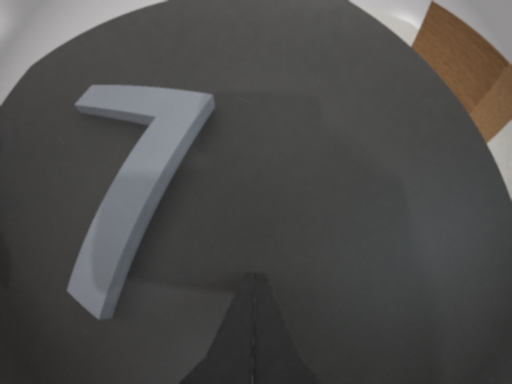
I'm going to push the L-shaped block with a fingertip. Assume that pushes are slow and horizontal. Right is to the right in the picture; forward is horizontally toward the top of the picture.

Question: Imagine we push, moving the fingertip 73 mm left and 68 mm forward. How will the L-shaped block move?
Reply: It slides along with almost no turn.
